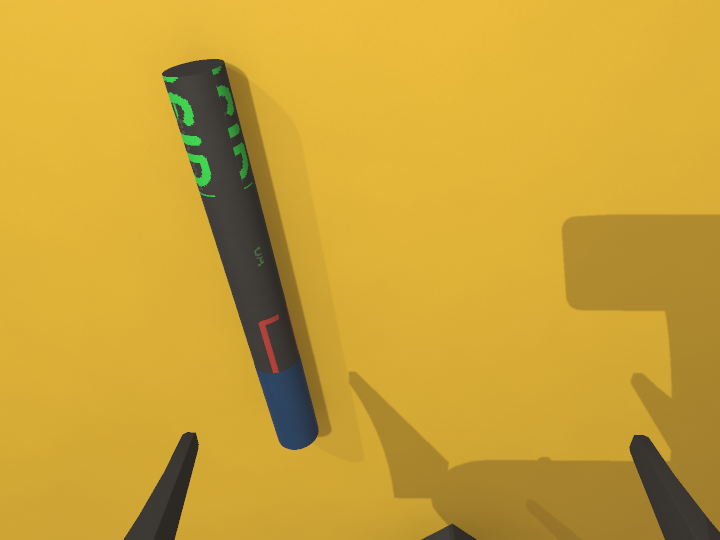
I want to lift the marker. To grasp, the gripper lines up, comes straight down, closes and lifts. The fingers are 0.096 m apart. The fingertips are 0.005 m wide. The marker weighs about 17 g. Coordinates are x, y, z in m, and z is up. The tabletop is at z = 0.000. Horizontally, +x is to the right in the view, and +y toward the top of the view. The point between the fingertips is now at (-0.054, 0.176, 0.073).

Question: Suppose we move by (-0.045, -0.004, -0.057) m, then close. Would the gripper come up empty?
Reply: Yes.

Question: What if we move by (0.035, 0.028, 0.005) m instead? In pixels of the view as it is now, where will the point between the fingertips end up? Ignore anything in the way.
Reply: (612, 364)

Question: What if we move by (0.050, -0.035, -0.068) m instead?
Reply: (536, 352)

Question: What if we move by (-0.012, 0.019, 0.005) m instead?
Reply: (359, 393)
